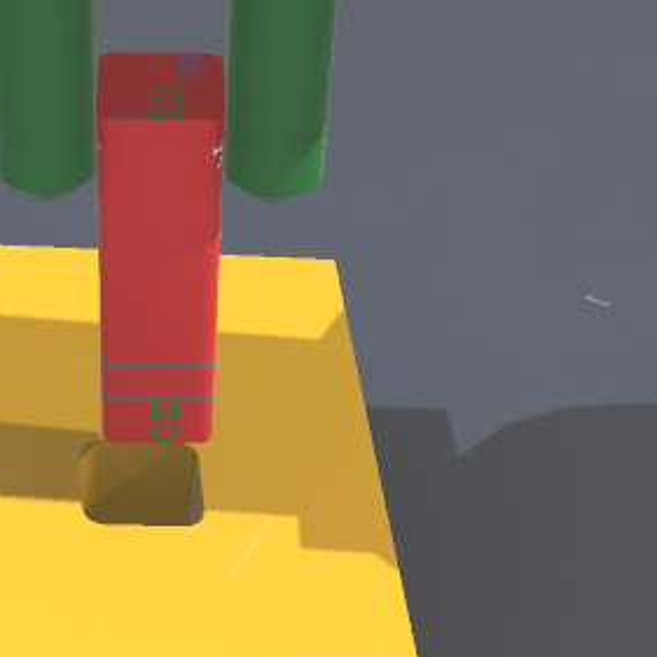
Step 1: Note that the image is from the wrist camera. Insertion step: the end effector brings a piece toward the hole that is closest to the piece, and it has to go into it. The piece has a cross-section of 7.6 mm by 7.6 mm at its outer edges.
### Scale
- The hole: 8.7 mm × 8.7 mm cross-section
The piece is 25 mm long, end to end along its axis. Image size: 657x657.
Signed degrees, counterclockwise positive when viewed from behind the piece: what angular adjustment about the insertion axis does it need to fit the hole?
+4

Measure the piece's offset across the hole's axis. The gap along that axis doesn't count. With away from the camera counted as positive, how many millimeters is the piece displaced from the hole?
1.1 mm

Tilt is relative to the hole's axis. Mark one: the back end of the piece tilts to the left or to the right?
left

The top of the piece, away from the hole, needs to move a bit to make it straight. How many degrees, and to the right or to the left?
5° to the right
